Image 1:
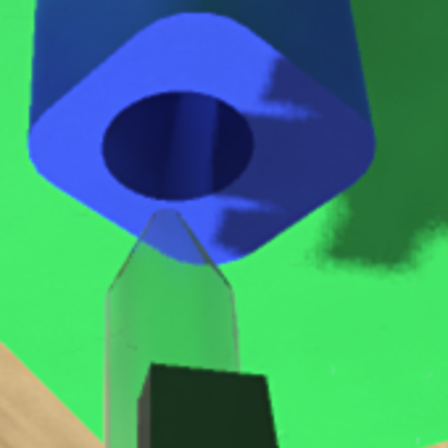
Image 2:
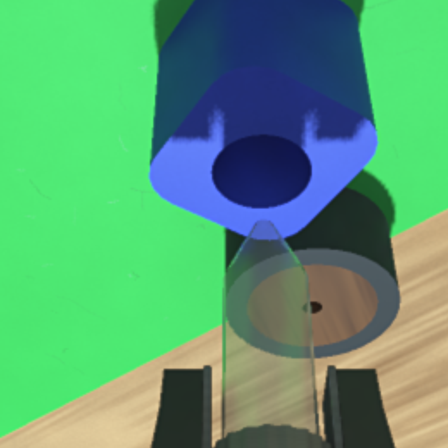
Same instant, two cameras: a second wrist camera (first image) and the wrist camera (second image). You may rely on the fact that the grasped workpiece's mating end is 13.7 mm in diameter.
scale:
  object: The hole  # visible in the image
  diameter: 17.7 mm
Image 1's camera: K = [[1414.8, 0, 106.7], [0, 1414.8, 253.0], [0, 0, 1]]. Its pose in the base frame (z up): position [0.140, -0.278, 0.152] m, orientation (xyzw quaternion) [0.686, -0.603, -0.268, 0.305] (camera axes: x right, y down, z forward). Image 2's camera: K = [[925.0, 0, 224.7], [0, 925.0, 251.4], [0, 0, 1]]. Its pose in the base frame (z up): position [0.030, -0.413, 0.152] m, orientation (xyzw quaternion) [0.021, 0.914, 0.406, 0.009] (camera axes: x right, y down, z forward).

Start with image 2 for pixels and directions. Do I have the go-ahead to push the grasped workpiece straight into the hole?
Not yet. Move the grasped workpiece 2 mm toward the camera. Then push it straight in.

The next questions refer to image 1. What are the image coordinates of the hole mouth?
(177, 148)

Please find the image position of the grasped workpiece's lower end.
(166, 218)

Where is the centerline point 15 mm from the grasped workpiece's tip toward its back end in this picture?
(170, 323)

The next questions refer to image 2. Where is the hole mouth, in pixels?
(261, 173)

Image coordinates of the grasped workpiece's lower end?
(263, 226)

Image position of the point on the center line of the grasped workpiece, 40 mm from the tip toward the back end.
(270, 433)

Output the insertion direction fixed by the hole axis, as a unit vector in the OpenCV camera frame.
[0.00, -0.74, 0.67]

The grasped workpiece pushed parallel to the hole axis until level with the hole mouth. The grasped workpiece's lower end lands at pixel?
(262, 179)

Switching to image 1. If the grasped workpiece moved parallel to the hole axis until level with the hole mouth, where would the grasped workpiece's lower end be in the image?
(163, 147)
